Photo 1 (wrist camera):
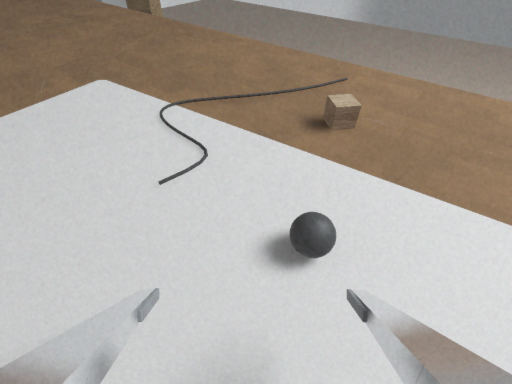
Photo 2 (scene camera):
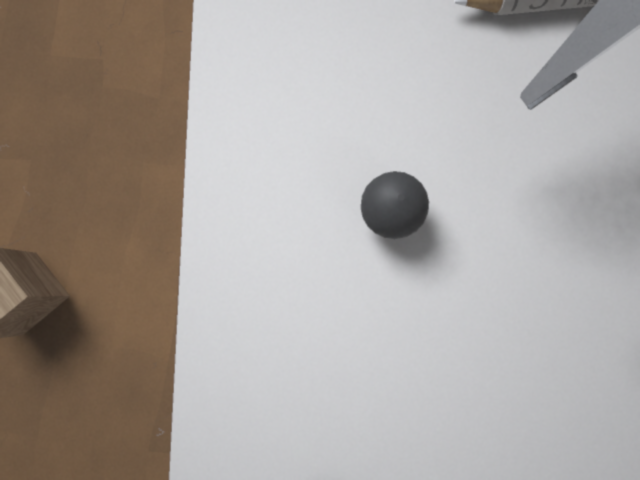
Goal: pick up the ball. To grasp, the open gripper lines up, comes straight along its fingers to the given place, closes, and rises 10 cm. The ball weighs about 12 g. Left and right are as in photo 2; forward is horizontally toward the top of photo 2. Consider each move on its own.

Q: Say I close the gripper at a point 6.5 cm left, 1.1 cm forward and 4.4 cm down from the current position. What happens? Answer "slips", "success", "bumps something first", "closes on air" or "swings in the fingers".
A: slips

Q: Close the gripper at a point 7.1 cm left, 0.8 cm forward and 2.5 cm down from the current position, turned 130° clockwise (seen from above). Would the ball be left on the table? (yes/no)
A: yes

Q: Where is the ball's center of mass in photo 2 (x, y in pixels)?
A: (394, 205)
